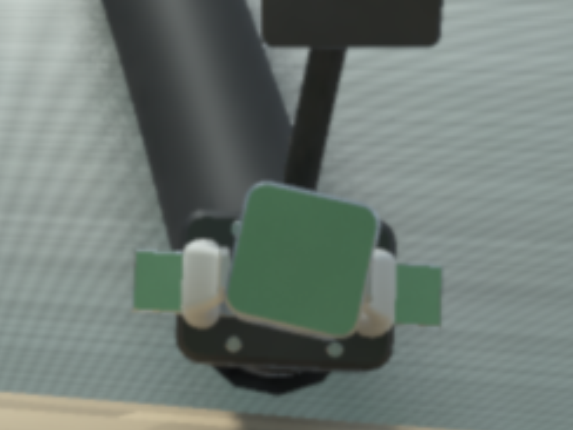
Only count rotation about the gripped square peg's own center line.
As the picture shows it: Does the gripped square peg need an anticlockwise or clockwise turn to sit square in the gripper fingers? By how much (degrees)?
10° anticlockwise

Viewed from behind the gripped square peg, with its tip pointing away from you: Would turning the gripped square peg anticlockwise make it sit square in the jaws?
No
